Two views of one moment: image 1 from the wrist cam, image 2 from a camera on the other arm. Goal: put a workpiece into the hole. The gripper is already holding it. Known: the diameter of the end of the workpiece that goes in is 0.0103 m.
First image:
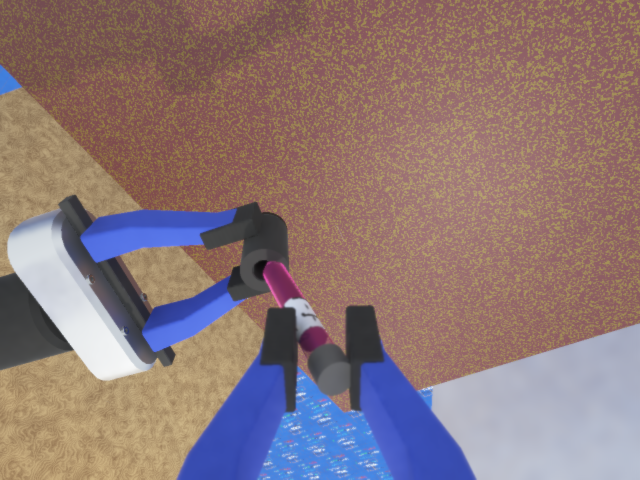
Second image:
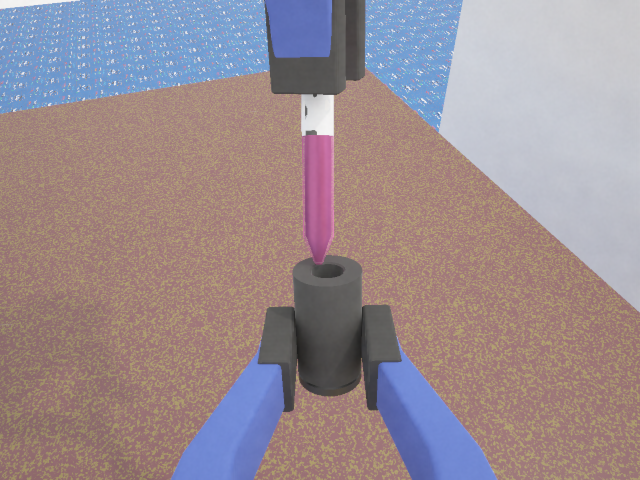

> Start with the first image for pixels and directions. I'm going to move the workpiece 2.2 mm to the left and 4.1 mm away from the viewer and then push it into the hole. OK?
Not yet. Swing the workpiece's rear end 14° to the left and 5° away from the viewer, pivoting on its leading end. Then make that move, and push it straight in.
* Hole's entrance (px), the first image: [264, 270]
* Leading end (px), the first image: [269, 263]
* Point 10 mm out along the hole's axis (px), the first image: [264, 282]
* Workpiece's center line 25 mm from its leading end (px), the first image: [284, 288]
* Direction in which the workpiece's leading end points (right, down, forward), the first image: [-0.33, -0.37, 0.87]
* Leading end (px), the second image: [318, 263]
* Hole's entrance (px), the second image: [327, 269]
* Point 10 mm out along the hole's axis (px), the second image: [326, 241]
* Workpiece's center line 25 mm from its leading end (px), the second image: [318, 189]
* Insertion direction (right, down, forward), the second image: [0.03, 0.92, 0.39]
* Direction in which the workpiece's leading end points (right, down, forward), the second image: [0.01, 0.99, 0.13]
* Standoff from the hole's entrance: 0.5 mm
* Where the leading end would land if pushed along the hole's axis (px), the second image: [318, 265]
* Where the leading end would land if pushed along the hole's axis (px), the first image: [269, 263]
